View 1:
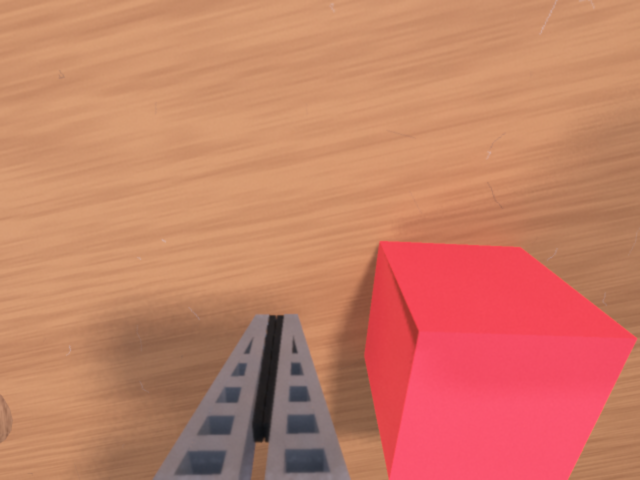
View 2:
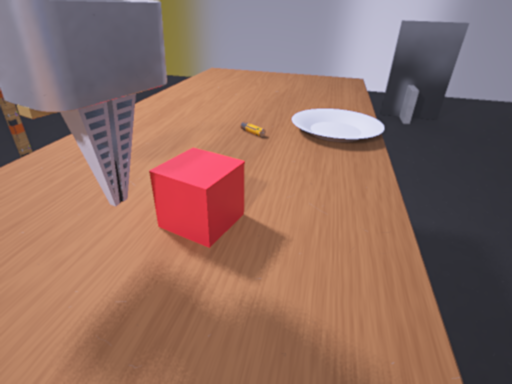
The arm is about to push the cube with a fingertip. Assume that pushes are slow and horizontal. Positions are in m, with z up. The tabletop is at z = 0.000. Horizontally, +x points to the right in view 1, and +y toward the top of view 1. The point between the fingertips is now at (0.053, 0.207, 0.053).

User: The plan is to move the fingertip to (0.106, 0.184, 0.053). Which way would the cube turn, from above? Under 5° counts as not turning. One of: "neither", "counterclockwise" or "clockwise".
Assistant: neither
